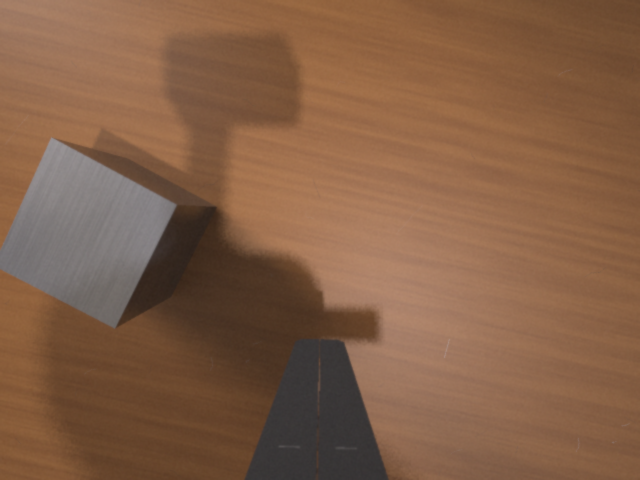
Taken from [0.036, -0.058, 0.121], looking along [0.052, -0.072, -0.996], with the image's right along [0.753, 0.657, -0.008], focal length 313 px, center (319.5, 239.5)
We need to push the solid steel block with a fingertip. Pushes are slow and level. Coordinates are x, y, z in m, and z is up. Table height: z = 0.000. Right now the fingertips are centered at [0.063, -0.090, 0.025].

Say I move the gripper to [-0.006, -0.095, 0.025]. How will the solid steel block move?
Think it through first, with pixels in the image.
The push goes from [319, 344] to [137, 212].
In the image, it goes mostly left.
The center of mass is at [122, 231]. Projected to the push's height, it's at [104, 233].
The push's line passes above the center of mass.
Pushing left, above the center of mass, turns it counterclockwise.
Answer: It slides, and turns counterclockwise by about 25° (seen from above).

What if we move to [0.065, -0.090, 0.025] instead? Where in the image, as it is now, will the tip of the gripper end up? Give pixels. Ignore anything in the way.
[326, 349]

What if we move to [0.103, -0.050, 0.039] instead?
[527, 354]

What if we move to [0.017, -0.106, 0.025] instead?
[174, 285]

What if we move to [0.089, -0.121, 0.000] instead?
[318, 413]

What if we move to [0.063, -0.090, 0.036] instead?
[319, 359]

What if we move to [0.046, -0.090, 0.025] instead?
[279, 310]

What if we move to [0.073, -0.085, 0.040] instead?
[358, 376]
